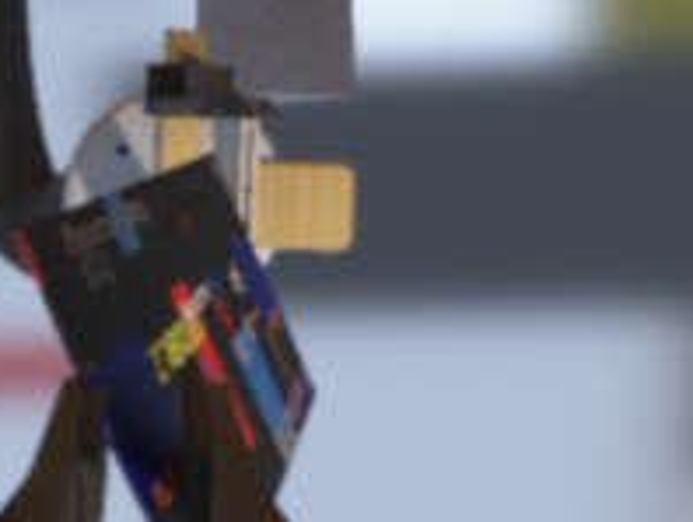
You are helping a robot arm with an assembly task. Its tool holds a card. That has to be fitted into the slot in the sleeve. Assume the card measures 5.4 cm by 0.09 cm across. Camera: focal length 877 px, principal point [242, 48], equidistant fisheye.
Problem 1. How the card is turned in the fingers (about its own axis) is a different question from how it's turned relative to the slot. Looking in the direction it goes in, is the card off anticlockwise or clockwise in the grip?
anticlockwise
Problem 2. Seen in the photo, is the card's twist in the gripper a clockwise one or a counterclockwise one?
It's a counterclockwise twist.
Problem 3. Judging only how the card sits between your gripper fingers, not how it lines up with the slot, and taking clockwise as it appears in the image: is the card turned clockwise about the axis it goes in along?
No
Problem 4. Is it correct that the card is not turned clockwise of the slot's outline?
Yes
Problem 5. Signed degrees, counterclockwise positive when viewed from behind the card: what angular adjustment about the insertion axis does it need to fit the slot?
-25
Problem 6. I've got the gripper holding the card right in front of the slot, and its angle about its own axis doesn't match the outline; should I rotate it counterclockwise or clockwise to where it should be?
Rotate it 25° clockwise.
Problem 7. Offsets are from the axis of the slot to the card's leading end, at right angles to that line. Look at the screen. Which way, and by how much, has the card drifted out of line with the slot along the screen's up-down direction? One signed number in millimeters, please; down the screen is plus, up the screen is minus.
+3.0 mm
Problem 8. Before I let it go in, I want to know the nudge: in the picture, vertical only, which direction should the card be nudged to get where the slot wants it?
Up
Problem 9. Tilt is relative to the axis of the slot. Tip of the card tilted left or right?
Right
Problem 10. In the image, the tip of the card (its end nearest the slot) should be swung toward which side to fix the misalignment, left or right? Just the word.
left
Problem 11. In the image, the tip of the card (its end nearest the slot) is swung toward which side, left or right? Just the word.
right
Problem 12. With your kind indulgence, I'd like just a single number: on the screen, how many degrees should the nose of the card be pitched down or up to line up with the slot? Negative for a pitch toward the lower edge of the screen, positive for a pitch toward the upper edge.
-4°
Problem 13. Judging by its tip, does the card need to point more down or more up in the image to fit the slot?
down
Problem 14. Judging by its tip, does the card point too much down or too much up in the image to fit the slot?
up
